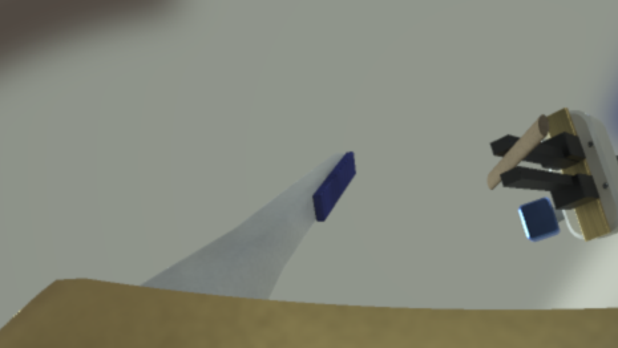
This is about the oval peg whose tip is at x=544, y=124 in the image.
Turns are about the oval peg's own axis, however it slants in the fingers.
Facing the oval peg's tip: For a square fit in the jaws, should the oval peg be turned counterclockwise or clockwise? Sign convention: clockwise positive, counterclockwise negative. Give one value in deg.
-16.8

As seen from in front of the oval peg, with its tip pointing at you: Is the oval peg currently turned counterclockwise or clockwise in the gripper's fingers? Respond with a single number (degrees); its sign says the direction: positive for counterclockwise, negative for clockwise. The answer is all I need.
-16.8

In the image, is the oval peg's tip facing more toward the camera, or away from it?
toward
